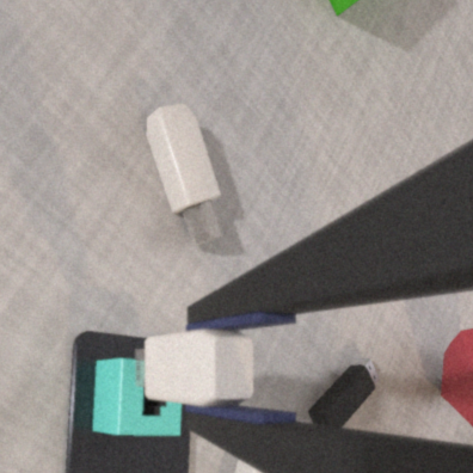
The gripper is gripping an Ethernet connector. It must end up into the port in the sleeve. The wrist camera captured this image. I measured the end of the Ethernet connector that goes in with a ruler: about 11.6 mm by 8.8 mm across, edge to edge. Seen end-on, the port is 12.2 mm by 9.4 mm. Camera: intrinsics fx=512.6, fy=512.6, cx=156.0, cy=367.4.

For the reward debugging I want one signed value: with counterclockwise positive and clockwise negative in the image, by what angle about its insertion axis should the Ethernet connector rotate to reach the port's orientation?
-4°

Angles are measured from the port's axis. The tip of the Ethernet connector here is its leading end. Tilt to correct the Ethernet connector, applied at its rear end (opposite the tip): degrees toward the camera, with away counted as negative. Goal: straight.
-7°

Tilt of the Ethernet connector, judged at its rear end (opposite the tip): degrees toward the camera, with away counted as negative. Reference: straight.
7°

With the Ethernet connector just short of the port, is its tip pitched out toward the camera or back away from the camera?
Back away from the camera

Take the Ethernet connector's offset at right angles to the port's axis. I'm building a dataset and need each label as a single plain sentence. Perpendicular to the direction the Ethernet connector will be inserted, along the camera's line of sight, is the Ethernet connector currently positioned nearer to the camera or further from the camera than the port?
It is positioned nearer to the camera.

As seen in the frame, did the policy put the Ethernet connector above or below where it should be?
Above

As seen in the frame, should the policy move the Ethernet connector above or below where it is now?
Below

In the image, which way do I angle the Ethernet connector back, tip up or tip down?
Tip down
